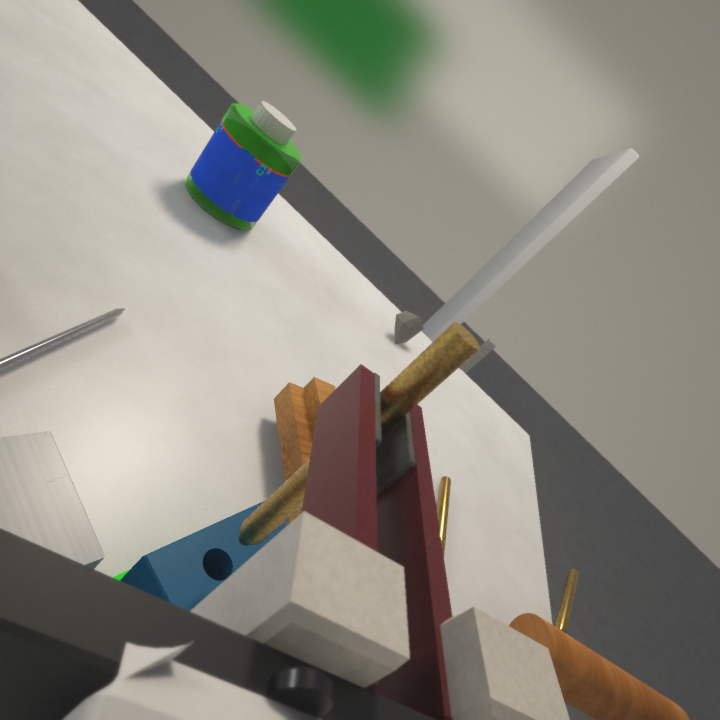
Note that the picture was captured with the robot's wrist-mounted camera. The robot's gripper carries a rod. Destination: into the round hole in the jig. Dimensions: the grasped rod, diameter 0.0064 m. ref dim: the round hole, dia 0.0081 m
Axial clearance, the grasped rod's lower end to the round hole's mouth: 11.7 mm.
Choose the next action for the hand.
It's lined up and straight, so guide it straight in.
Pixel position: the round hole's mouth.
[218, 564]
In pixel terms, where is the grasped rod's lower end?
[244, 539]
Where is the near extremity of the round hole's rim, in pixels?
[207, 574]
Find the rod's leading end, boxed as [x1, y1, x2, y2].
[238, 532, 250, 545]
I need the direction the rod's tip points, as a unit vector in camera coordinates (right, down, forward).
[-0.64, 0.65, 0.41]
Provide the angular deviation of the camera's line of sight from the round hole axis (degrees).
39.2 degrees
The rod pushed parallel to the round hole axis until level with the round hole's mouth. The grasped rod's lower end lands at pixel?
[218, 563]
